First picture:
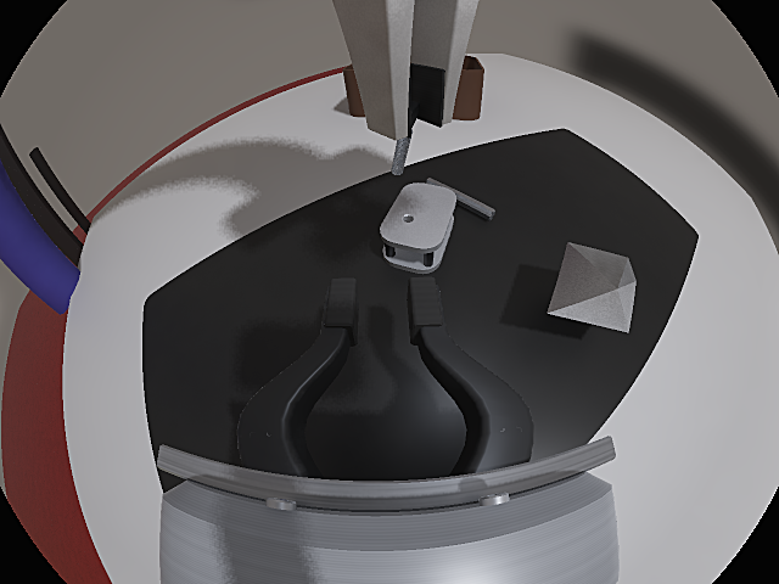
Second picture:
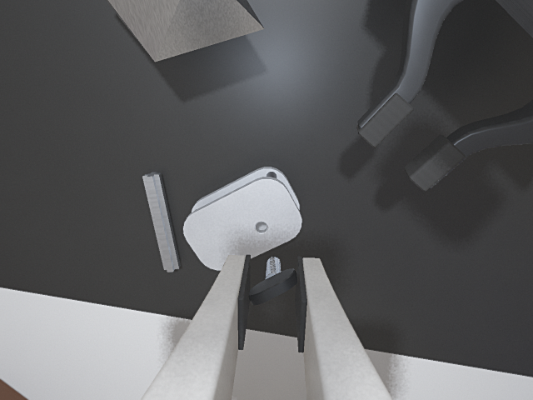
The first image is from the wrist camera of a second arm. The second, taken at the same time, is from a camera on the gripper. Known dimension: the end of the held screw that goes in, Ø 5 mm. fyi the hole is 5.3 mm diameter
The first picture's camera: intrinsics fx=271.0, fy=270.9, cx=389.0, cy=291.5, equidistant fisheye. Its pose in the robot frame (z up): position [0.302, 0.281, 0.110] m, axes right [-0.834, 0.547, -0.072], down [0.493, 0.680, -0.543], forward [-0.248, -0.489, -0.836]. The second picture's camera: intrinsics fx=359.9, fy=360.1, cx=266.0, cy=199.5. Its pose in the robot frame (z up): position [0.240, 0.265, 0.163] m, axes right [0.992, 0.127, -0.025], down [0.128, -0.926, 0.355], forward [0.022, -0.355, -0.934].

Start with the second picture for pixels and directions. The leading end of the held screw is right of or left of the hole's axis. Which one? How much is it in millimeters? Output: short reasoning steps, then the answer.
Tip at (273, 263), hole at (261, 227)
Gap along the axis ≈ 30.3 mm
Pushed straight in, it lands at (274, 227)
Its miss has a component of 12.7 px right
Scale that way ≈ 2.27 px/mm
Offset = 12.7 / 2.27 = 5.6 mm
Answer: right, 5.6 mm

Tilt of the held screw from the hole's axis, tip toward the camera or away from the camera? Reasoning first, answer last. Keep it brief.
If it were straight, the held screw would be seen about 31° from end-on
It's seen about 13° from end-on
Its tail end leans 31 - 13 = 18° toward the camera, so its tip points away from the camera
Answer: away
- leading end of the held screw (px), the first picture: (396, 171)
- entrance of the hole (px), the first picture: (408, 218)
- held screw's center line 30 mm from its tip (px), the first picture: (410, 112)
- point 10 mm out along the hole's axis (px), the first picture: (407, 202)
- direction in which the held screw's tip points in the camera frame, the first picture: [-0.13, 0.34, 0.93]
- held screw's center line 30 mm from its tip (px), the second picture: (272, 288)
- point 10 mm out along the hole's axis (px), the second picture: (260, 238)
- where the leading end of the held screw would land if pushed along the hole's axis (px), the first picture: (400, 223)

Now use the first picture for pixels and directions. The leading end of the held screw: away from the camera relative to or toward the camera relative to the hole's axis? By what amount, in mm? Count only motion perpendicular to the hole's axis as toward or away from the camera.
toward, 3.8 mm

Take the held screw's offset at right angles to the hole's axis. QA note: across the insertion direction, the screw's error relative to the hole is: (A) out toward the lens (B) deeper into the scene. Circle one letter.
A
